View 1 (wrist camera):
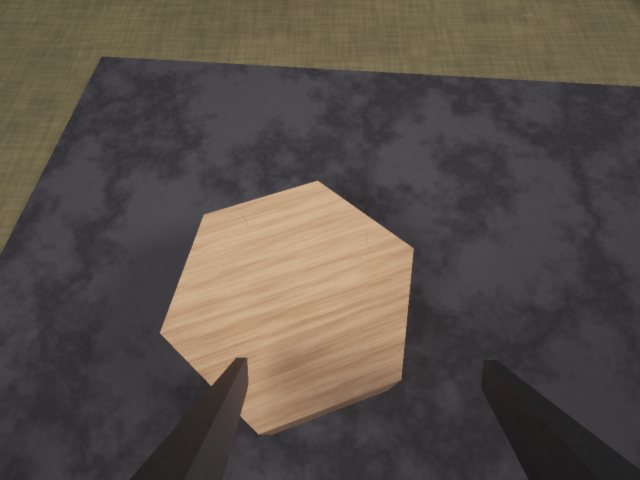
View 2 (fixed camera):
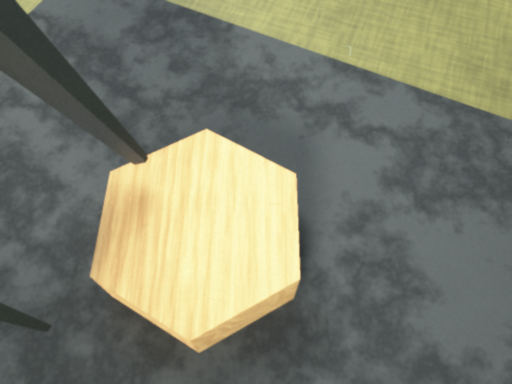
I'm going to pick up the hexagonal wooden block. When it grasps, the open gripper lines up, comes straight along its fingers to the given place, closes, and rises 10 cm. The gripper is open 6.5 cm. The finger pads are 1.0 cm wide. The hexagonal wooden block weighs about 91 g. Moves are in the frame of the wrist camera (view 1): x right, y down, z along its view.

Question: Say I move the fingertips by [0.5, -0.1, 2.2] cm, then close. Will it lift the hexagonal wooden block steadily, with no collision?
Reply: No

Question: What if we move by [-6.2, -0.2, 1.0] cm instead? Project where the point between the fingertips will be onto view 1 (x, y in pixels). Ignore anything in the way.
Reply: [155, 353]

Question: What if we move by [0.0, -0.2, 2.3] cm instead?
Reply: [356, 343]

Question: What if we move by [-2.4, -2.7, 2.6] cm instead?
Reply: [285, 266]

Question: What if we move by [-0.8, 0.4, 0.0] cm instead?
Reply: [337, 385]

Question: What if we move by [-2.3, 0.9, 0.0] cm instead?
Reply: [281, 402]
